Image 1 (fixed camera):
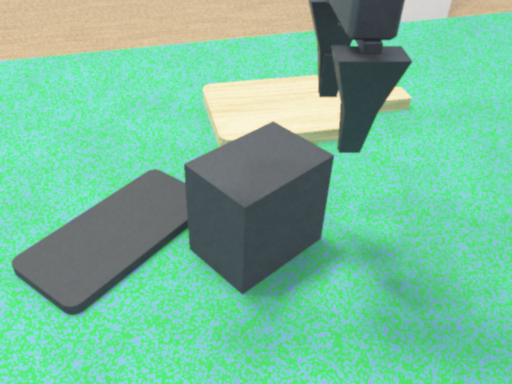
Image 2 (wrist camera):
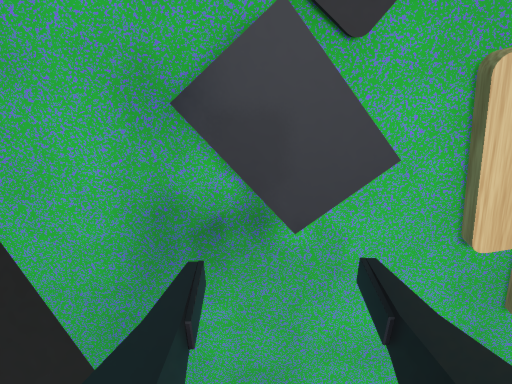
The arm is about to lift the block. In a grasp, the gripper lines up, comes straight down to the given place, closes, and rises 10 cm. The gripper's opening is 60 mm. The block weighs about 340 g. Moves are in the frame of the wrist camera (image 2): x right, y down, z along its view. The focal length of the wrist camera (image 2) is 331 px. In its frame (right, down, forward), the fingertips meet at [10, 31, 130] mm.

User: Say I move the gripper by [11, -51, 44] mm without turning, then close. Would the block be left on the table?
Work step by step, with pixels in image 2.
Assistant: Open fingertips: [238, 155] and [351, 153]
Their height above the table: 49 mm
Way in: a finger hits the block at [372, 162].
Answer: Yes.
